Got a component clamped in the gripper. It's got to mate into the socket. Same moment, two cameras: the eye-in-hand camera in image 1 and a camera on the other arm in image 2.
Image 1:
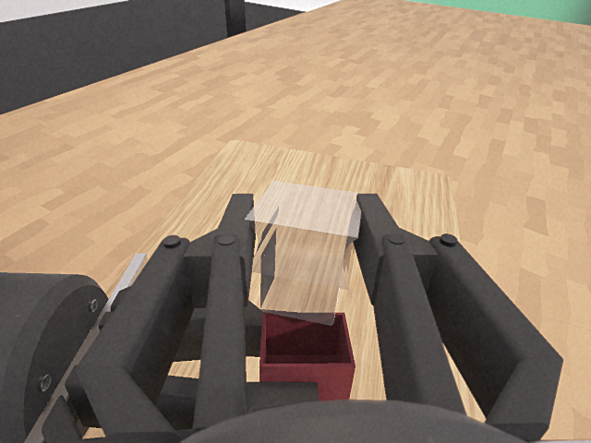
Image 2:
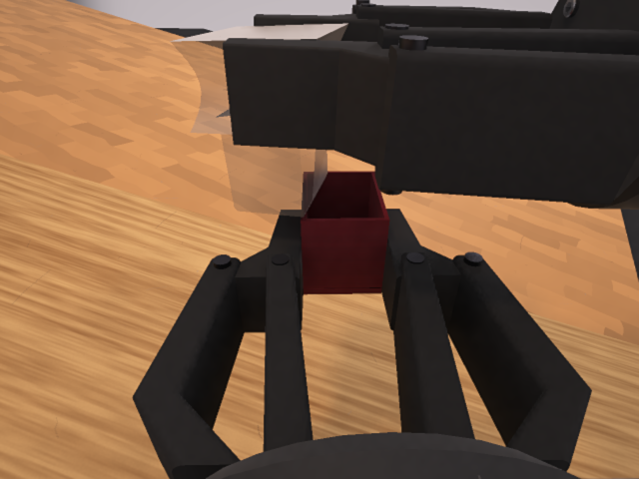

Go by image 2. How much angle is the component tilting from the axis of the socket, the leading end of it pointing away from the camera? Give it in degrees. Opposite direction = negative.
-1
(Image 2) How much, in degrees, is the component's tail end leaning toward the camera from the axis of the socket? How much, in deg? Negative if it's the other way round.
-1
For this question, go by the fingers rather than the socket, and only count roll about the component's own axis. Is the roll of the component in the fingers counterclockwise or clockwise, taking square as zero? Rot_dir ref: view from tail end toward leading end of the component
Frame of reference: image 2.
clockwise
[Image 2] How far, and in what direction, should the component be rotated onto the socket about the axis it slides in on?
15 degrees counterclockwise
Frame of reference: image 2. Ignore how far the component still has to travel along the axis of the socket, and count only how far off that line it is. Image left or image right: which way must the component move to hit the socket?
Image right
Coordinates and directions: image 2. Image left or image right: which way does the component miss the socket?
Image left
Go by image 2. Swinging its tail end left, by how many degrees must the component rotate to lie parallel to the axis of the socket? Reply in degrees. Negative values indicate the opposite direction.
-2
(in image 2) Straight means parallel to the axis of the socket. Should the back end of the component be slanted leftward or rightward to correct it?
It should be slanted rightward.
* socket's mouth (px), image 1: (305, 337)
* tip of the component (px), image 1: (301, 301)
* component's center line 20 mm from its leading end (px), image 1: (304, 261)
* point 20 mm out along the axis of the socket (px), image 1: (308, 297)
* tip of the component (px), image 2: (285, 192)
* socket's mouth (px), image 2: (341, 193)
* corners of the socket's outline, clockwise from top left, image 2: (306, 173), (371, 172), (384, 217), (305, 218)
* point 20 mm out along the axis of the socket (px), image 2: (343, 130)
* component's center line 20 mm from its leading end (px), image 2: (278, 128)
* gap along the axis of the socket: 0.07 cm
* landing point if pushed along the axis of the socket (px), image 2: (285, 194)
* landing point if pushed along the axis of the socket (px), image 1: (301, 303)
